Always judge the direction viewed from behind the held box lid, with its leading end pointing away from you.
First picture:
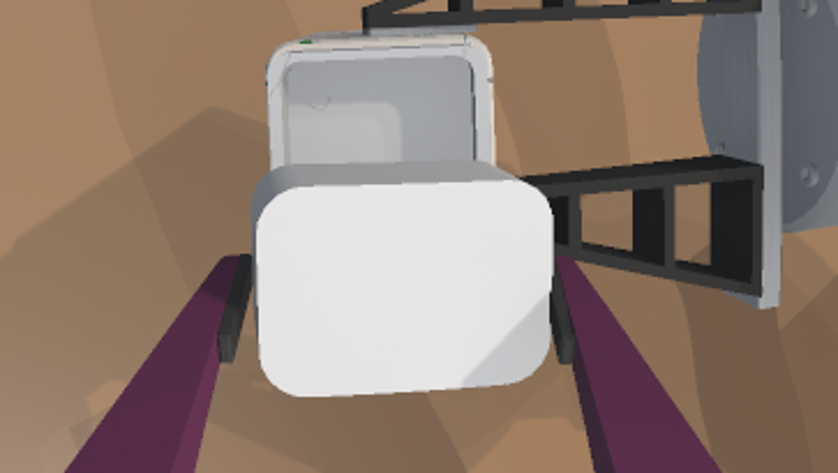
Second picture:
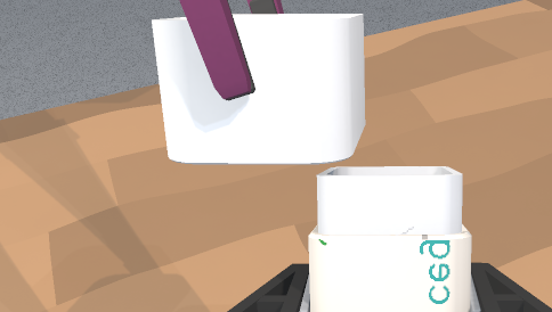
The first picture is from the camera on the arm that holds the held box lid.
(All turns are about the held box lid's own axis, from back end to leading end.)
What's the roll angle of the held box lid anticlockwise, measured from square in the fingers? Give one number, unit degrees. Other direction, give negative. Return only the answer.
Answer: 0
